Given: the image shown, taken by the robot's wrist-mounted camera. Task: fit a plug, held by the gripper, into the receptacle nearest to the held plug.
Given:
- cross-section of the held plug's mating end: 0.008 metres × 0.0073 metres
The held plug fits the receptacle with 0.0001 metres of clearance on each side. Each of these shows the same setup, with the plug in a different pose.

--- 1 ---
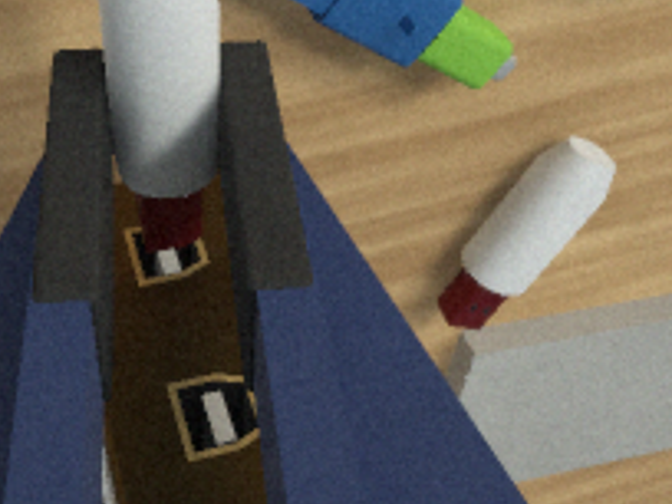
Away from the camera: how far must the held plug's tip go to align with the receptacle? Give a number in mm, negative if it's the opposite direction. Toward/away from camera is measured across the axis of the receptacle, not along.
-1.2
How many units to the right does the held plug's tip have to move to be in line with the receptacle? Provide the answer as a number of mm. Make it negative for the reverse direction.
-0.5
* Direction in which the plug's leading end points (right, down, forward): [0.01, 0.73, 0.69]

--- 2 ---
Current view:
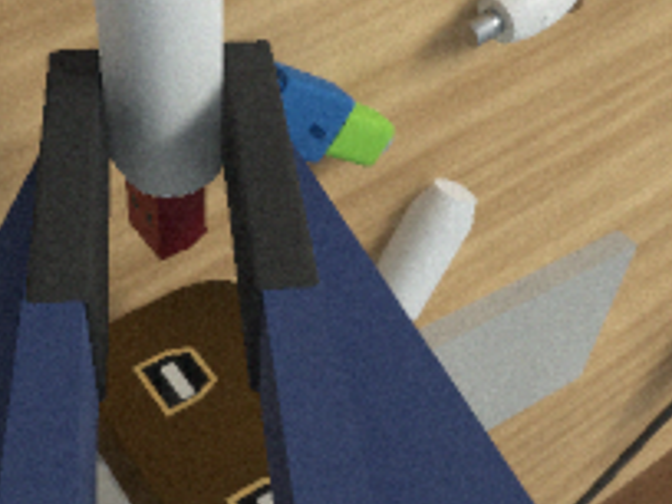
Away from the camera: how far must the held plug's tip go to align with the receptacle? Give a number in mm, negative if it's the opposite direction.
0.1
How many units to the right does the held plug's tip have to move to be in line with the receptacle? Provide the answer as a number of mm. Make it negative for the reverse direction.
-0.1
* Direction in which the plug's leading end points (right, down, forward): [0.01, 0.77, 0.64]

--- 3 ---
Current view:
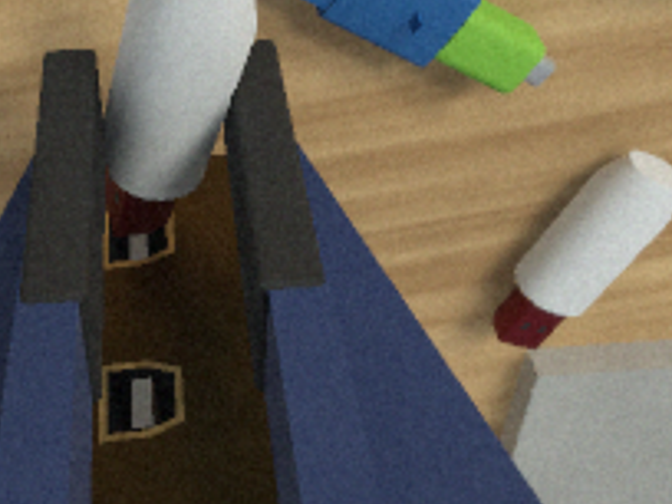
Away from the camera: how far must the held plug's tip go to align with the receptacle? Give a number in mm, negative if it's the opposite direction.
-1.4
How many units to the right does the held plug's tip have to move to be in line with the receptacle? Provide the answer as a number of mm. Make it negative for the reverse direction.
-0.4
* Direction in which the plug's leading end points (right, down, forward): [-0.22, 0.60, 0.77]

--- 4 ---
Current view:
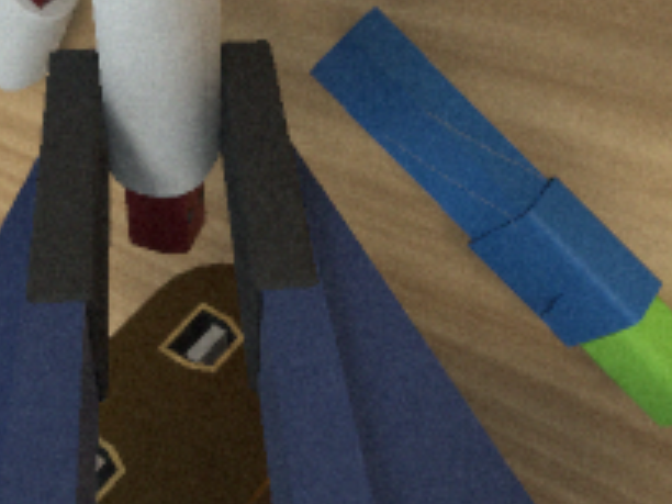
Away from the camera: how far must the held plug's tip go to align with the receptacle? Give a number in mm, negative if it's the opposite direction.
0.8
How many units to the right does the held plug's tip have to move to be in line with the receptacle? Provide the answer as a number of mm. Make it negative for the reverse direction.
1.1
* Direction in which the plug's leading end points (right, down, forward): [0.01, 0.77, 0.64]

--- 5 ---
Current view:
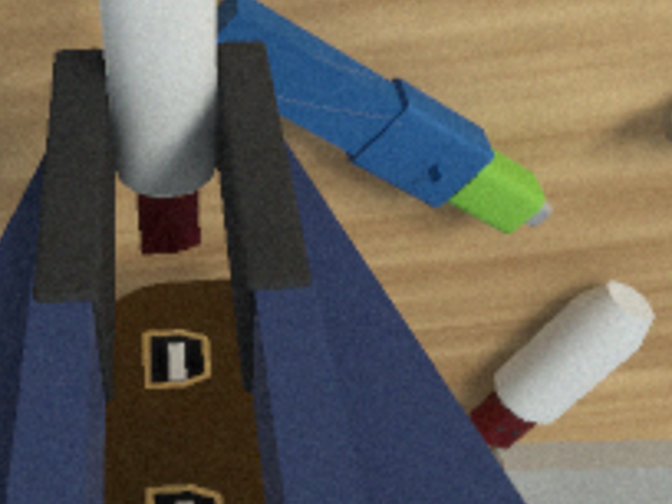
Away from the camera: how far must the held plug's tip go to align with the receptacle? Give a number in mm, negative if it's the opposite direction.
0.0
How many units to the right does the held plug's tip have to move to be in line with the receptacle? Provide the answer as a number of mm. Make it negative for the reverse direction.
0.0
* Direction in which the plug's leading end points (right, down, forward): [0.01, 0.77, 0.64]

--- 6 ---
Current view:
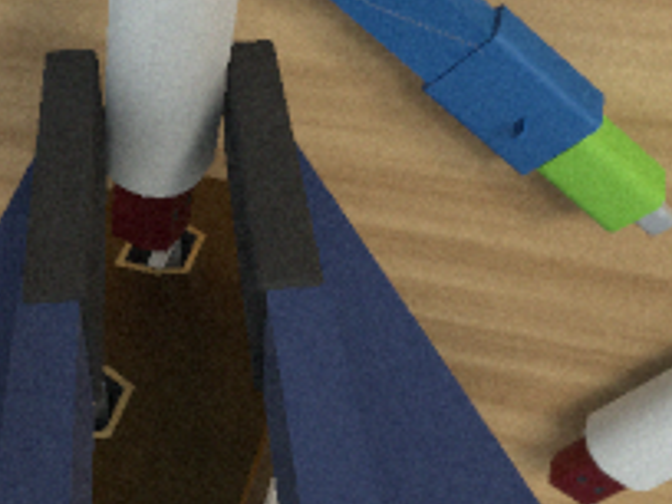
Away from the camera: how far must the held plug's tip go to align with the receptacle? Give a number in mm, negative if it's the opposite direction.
0.8
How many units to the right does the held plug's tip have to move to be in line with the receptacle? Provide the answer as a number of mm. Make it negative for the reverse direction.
1.2
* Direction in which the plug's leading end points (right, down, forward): [-0.10, 0.74, 0.66]

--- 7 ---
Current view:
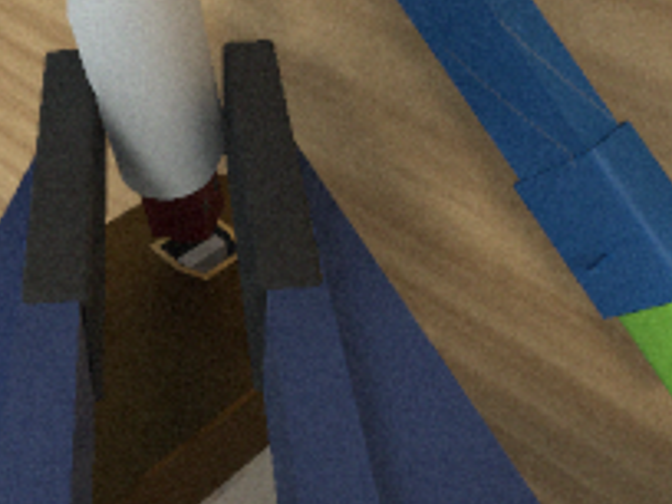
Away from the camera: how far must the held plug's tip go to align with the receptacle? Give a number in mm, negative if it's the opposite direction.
-1.3
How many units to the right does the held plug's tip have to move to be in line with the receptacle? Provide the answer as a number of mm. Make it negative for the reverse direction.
1.4
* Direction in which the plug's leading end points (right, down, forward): [0.15, 0.67, 0.73]

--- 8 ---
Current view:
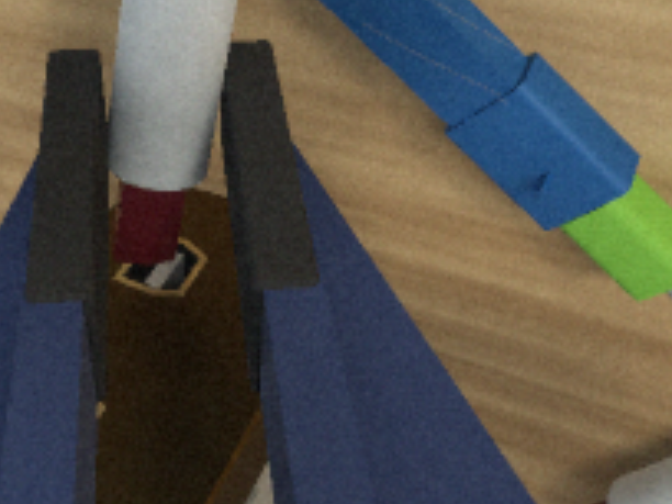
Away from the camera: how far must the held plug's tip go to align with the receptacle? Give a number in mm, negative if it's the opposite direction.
3.0
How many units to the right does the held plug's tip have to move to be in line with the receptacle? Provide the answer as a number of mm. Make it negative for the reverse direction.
2.3
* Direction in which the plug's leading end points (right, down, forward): [-0.15, 0.87, 0.47]
